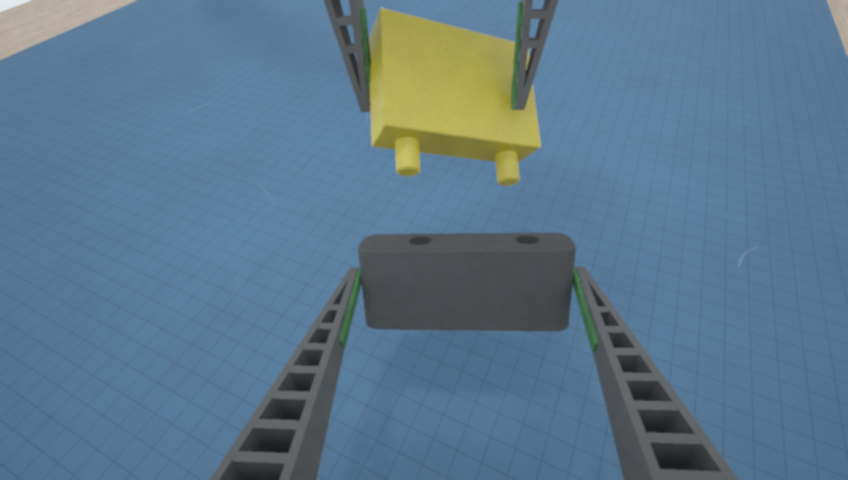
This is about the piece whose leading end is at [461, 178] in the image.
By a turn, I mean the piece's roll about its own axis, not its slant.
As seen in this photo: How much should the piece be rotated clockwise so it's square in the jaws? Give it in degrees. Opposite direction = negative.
-26.8
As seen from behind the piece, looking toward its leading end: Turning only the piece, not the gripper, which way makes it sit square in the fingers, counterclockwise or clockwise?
clockwise
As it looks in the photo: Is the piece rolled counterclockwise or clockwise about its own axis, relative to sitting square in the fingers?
clockwise
